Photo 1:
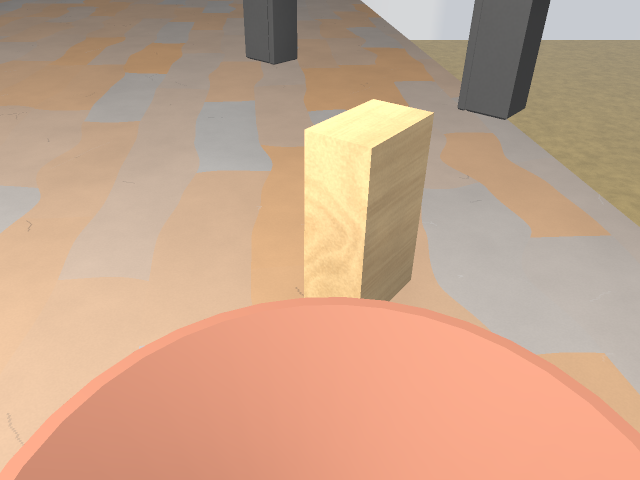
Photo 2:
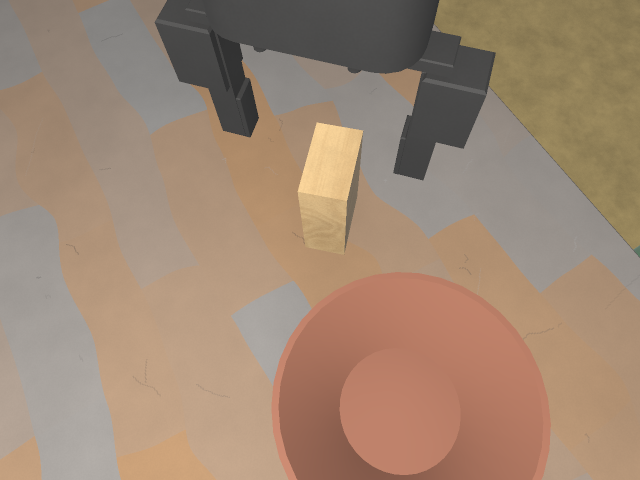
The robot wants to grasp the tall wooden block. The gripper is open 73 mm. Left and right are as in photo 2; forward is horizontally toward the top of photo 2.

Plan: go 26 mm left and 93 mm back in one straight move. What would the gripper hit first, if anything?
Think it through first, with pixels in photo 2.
Path of the gripper's tip: (324, 145) to (263, 330)
Height above the table: 87 mm to 87 mm
Nothing is in the way.
Answer: Nothing
